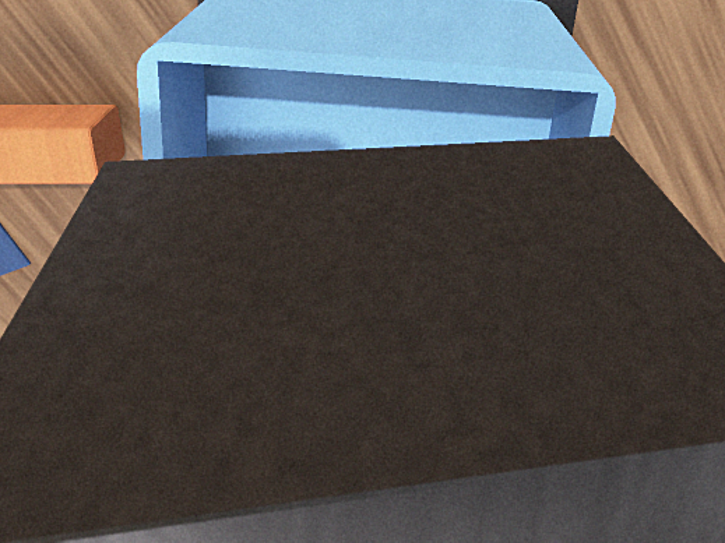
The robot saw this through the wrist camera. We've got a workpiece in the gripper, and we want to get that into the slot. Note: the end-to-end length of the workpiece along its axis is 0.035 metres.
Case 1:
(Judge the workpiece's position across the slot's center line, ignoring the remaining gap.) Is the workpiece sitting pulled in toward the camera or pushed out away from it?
Pushed out away from the camera, 0.7 mm.
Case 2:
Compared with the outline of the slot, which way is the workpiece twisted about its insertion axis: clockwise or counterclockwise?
It's twisted counterclockwise.
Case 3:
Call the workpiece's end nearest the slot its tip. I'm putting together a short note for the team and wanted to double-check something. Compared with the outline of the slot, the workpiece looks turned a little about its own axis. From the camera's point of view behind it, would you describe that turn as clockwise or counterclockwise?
Counterclockwise
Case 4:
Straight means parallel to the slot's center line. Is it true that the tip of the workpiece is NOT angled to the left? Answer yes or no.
no
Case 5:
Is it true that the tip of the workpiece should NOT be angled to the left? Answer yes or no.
yes
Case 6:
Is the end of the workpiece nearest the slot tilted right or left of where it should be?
left
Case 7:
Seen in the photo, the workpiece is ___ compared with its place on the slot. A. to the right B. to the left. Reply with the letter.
A
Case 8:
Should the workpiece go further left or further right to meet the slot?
left
